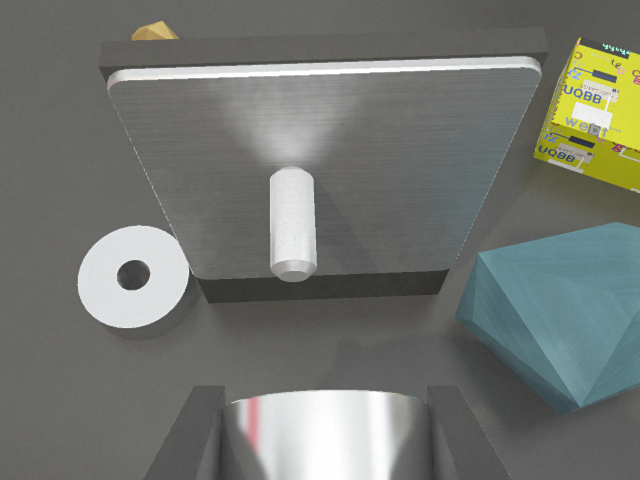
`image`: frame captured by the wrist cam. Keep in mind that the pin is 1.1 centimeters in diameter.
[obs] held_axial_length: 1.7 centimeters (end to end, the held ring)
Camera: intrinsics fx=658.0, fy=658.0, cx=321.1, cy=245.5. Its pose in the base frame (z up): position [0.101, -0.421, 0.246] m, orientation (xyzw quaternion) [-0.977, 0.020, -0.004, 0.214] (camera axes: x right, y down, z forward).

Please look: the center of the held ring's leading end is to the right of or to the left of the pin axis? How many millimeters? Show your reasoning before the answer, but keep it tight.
Leading end at (325, 409), pin at (293, 276)
Gap along the axis ≈ 33.3 mm
Pushed straight on, it lands at (318, 258)
Its miss has a component of 25.3 px right
Scale that way ≈ 4.36 px/mm
Offset = 25.3 / 4.36 = 5.8 mm
Answer: Right, 5.8 mm
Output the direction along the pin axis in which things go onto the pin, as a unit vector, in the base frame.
[0.00, 1.00, 0.00]
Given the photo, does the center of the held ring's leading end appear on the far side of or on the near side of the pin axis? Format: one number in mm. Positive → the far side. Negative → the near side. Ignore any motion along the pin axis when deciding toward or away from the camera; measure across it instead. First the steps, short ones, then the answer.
Leading end at (325, 409), pin at (293, 276)
Gap along the axis ≈ 33.3 mm
Pushed straight on, it lands at (318, 258)
Its miss has a component of 16.9 px to the near side
Scale that way ≈ 1.69 px/mm
Offset = 16.9 / 1.69 = 10.0 mm
Answer: -10.0
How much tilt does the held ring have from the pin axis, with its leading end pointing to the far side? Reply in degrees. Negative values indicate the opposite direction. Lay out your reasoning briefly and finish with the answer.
If it were straight, the held ring would be seen about 79° from end-on
It's seen about 81° from end-on
Its tail end leans 81 - 79 = 2° to the far side, so its leading end points to the near side
Answer: -2
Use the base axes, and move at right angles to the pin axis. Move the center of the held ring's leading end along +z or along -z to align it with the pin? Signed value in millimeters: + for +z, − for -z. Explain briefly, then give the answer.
Move right ≈ -5.8 mm, along [1.00, 0.00, -0.01]
Move to the far side ≈ 10.0 mm, along [-0.01, 0.00, -1.00]
z: -5.8 × -0.01 + 10.0 × -1.0 = -9.9 mm
Answer: -9.9
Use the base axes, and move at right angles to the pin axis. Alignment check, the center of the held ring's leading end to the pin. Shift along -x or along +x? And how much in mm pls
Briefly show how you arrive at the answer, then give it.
Move right ≈ -5.8 mm, along [1.00, 0.00, -0.01]
Move to the far side ≈ 10.0 mm, along [-0.01, 0.00, -1.00]
x: -5.8 × 1.0 + 10.0 × -0.01 = -5.9 mm
Answer: -x, 5.9 mm
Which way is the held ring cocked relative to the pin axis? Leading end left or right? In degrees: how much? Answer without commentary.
Right, 1°
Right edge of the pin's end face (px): (308, 275)
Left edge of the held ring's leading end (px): (222, 411)
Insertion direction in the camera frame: [-0.04, -0.91, 0.42]
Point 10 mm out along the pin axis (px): (295, 316)
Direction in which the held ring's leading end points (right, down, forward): [-0.02, -0.92, 0.40]
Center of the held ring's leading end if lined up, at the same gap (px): (297, 419)
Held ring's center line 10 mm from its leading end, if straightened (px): (327, 461)
